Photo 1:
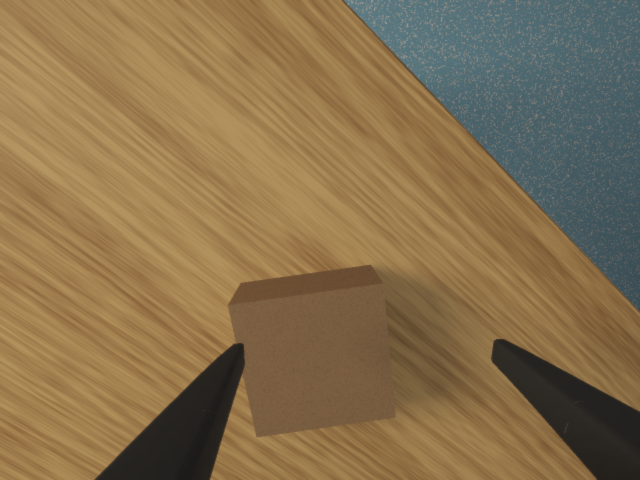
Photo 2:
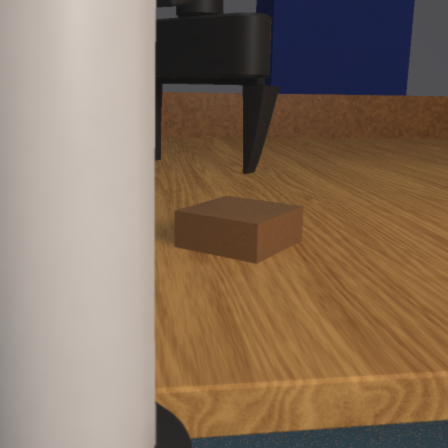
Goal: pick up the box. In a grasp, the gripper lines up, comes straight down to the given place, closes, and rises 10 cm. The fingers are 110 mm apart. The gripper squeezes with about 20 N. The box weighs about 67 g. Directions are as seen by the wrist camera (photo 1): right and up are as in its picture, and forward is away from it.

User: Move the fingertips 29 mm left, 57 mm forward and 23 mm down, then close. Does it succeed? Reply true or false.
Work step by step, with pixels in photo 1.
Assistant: Open fingertips: [220, 357] and [396, 354]
Their height above the table: 23 mm
Way in: clear.
The fingers overlap it by 11 mm from their tips.
Width at the pads: 88 mm
Once gripped, the pads press on it about 5° from head-on.
Weight: about 67 g
Center of mass: [315, 348], 2 mm horizontally from the middle of where it's gripped
The pads can hold that.
Answer: true
